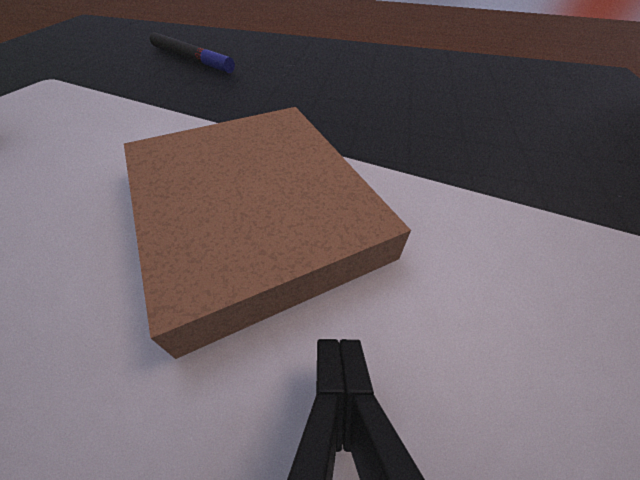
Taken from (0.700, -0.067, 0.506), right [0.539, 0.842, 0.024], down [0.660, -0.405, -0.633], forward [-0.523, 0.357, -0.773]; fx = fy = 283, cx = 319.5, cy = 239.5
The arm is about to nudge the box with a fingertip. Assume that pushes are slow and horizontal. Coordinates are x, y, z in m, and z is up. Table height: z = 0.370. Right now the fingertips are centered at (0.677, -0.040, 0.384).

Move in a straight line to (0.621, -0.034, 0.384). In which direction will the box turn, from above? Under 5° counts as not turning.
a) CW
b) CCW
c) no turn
c
